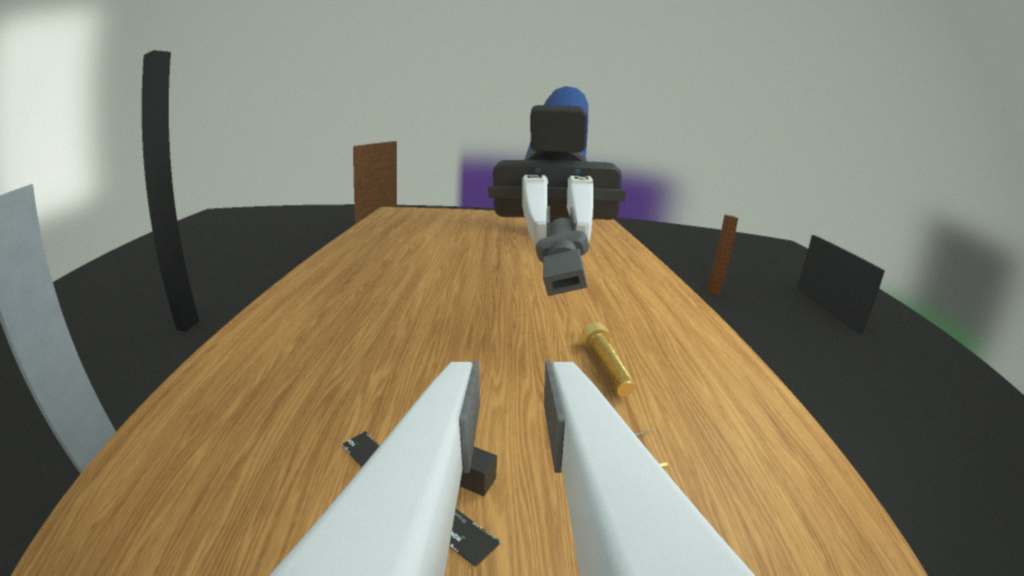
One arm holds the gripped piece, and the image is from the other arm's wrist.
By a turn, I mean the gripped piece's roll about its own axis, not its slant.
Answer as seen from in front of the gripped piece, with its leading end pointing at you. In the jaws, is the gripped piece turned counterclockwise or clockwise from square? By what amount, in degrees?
16° counterclockwise
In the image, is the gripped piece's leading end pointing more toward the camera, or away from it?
toward
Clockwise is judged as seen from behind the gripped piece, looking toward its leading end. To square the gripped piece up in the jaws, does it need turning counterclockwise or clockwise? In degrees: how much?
16° counterclockwise
